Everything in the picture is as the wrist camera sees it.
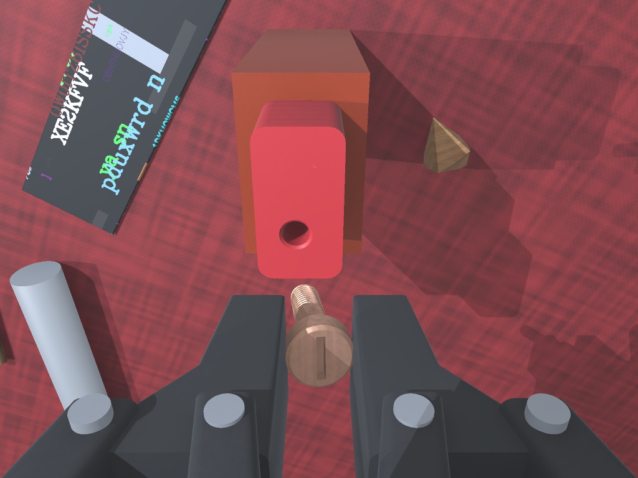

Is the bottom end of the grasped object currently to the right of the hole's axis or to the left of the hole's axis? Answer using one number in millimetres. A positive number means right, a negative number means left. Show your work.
Leading end at (304, 296), hole at (295, 234)
Gap along the axis ≈ 15.5 mm
Pushed straight in, it lands at (306, 258)
Its miss has a component of 11.7 px right
Scale that way ≈ 4.27 px/mm
Offset = 11.7 / 4.27 = 2.7 mm
=> +2.7
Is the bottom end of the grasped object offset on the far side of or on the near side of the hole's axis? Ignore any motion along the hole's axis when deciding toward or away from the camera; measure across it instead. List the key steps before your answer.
Leading end at (304, 296), hole at (295, 234)
Gap along the axis ≈ 15.5 mm
Pushed straight in, it lands at (306, 258)
Its miss has a component of 23.0 px to the far side
Scale that way ≈ 3.7 px/mm
Offset = 23.0 / 3.7 = 6.2 mm
=> Far side
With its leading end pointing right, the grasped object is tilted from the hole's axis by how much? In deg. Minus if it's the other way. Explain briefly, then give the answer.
Leading end at (304, 296)
20 mm back along its center line: (316, 342)
If it were straight, that would be at (301, 362)
The difference has a component of 13.7 px right
At about 5.76 px/mm, that's 13.7 / 5.76 = 2.4 mm
Its back end leans asin(2.4 / 20) = 7° that way, so its leading end points left
=> -7
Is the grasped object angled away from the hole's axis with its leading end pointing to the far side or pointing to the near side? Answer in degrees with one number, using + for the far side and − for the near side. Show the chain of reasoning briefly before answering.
Leading end at (304, 296)
20 mm back along its center line: (316, 342)
If it were straight, that would be at (301, 362)
The difference has a component of 18.8 px to the near side
At about 4.42 px/mm, that's 18.8 / 4.42 = 4.3 mm
Its back end leans asin(4.3 / 20) = 12° that way, so its leading end points to the far side
=> +12
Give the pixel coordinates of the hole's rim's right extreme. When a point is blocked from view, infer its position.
(309, 235)
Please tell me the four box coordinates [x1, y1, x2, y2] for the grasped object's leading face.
[290, 283, 318, 309]
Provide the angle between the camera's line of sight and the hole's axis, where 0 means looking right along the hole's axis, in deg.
28°
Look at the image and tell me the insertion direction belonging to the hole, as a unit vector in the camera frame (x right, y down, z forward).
[0.00, -0.48, 0.88]
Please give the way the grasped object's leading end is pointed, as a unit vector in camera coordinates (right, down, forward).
[-0.13, -0.29, 0.95]
